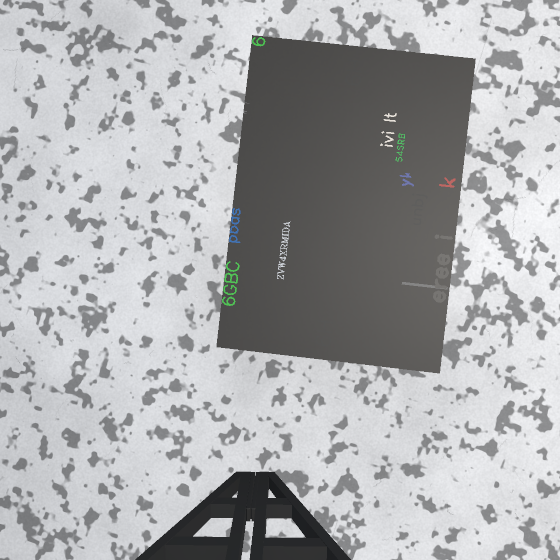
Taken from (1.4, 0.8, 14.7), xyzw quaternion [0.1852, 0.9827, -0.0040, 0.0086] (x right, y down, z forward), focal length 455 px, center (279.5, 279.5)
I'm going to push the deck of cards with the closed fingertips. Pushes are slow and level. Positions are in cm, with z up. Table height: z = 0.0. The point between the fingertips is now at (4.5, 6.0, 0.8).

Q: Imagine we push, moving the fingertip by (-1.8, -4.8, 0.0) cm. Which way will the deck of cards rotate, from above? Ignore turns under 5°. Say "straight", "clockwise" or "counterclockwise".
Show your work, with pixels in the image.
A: The push goes from (255, 477) to (254, 309).
In the image, it goes mostly up.
The center of mass is at (341, 208).
The push's line passes left of the center of mass.
Pushing up, left of the center of mass, turns it clockwise.
Answer: clockwise

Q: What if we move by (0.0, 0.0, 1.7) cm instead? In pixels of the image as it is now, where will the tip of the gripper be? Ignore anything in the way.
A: (250, 504)
